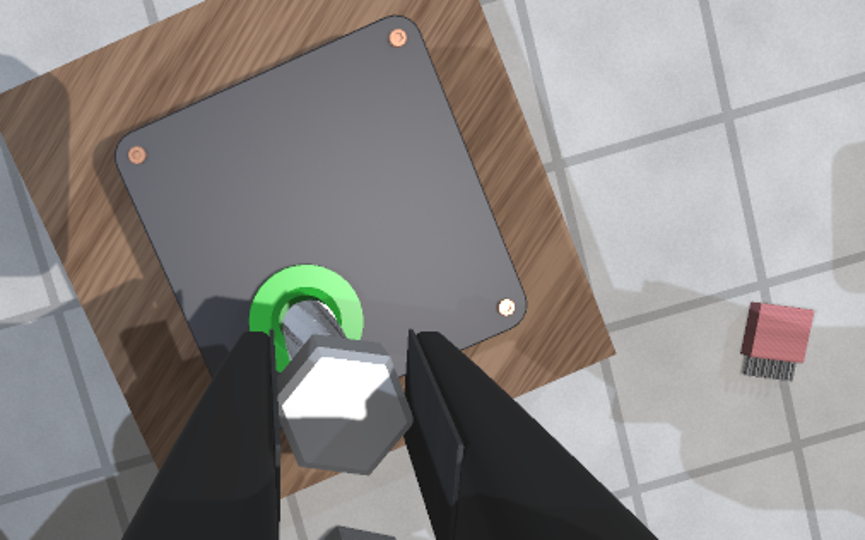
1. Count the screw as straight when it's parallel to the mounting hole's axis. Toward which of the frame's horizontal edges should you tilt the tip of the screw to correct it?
Toward the bottom edge
